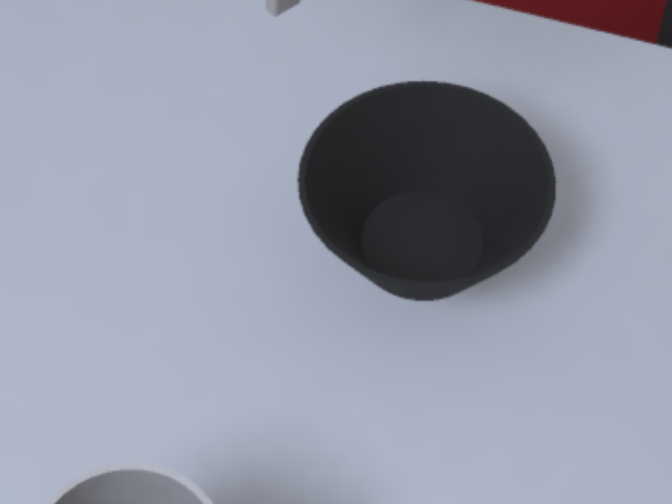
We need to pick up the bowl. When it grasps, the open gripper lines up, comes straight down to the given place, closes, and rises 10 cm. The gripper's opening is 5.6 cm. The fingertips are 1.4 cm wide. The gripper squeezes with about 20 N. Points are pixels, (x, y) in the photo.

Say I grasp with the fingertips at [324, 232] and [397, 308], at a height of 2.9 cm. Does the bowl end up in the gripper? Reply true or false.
false
